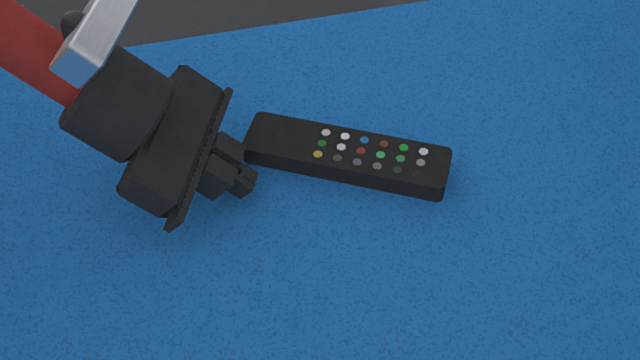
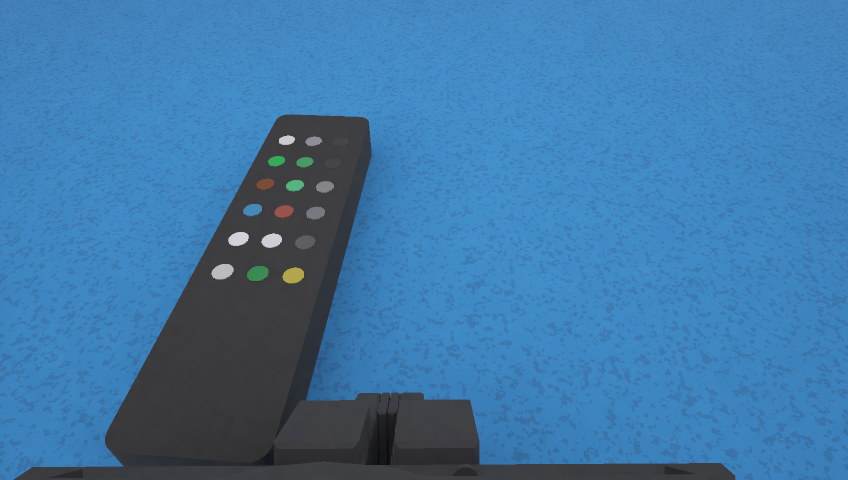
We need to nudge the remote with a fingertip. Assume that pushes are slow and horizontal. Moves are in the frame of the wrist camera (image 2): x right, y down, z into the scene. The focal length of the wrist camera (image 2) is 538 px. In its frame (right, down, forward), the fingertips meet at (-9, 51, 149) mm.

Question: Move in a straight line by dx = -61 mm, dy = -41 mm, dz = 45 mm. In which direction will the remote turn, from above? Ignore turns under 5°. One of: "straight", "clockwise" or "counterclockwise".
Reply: clockwise
